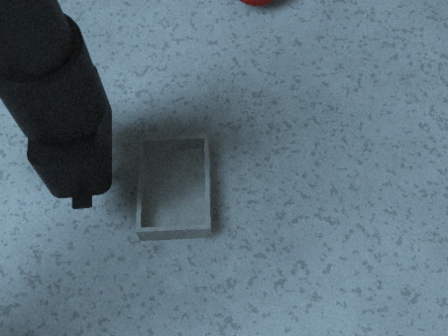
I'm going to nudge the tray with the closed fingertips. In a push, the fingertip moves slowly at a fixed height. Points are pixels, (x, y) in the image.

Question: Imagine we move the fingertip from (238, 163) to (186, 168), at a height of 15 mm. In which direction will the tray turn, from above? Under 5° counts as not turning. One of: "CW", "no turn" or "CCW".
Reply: CCW
